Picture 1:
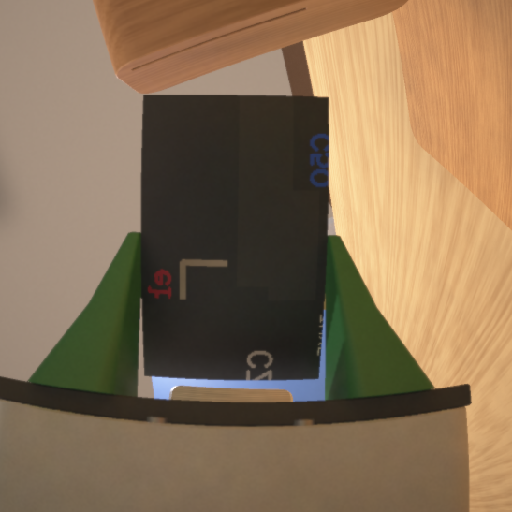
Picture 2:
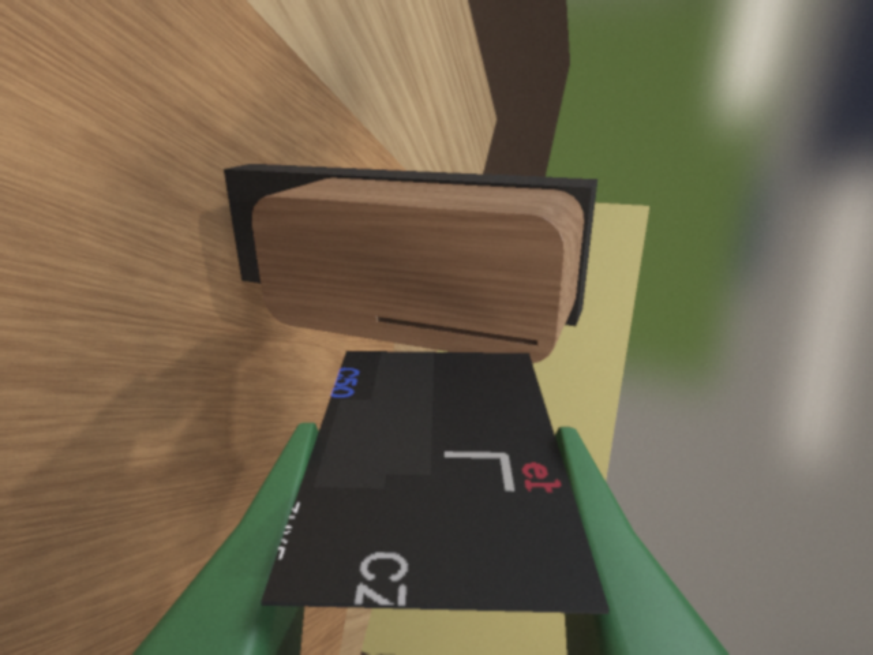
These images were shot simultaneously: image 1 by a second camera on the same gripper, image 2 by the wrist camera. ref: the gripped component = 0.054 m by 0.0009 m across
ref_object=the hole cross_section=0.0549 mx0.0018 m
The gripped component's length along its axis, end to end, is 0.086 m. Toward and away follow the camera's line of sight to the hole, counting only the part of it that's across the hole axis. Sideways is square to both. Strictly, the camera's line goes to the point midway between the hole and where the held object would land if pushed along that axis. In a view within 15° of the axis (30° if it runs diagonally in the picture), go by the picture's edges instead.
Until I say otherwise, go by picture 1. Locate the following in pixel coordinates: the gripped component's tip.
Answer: (236, 94)
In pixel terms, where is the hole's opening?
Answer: (219, 37)
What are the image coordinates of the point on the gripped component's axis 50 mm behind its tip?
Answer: (233, 268)
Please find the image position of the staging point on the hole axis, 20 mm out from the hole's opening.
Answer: (243, 99)
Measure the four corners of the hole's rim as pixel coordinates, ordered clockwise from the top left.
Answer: (133, 68), (305, 8), (304, 10), (135, 69)
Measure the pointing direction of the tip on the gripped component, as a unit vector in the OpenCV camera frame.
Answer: [0.01, -1.00, 0.02]
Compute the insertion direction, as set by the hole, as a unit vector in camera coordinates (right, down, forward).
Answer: [-0.34, -0.94, 0.01]
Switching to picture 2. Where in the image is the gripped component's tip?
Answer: (437, 352)
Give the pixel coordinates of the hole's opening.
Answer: (452, 330)
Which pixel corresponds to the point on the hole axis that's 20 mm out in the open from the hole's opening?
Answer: (430, 356)
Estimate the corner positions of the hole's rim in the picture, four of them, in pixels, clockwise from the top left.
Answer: (378, 317), (535, 340), (535, 345), (378, 321)
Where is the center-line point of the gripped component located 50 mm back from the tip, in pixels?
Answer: (435, 460)
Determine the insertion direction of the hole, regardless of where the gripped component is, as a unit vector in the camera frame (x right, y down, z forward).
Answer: [0.37, -0.40, 0.84]
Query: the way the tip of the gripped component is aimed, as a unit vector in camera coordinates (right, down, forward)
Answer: [0.03, -0.44, 0.90]
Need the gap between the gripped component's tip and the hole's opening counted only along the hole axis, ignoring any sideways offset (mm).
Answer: 17.8 mm
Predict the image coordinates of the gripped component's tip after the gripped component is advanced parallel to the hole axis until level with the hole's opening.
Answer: (457, 329)
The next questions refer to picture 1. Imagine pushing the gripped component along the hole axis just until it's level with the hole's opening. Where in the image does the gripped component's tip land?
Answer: (215, 39)
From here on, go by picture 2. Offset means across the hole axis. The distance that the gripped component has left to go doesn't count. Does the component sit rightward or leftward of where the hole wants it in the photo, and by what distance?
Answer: Rightward, 0.8 mm
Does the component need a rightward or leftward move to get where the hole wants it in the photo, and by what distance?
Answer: Leftward, 0.8 mm
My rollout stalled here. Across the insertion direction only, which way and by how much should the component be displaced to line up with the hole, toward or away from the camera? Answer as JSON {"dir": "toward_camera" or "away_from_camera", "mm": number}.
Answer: {"dir": "away_from_camera", "mm": 1.3}
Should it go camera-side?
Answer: No.
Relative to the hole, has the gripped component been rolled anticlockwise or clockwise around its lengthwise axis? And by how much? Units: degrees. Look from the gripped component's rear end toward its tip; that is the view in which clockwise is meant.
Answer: clockwise, 1°
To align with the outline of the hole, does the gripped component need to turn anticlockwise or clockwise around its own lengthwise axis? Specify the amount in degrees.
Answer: anticlockwise, 1°
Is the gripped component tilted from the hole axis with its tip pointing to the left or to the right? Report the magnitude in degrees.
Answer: left, 17°
